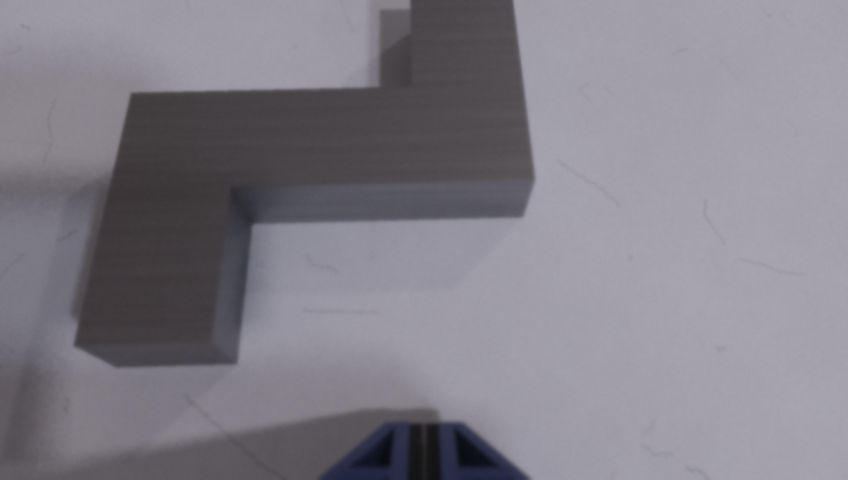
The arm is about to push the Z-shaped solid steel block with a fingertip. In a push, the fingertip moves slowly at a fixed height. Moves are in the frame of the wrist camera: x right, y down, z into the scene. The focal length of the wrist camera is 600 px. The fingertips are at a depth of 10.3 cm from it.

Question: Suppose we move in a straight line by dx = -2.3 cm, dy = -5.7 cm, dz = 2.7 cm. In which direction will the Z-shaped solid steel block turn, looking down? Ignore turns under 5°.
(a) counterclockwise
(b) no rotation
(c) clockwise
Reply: b

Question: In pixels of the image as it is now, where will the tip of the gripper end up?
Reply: [315, 134]

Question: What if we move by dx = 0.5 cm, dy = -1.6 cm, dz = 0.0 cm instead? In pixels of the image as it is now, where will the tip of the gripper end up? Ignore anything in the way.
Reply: [452, 348]

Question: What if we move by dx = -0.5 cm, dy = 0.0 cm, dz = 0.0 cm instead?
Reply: [397, 441]
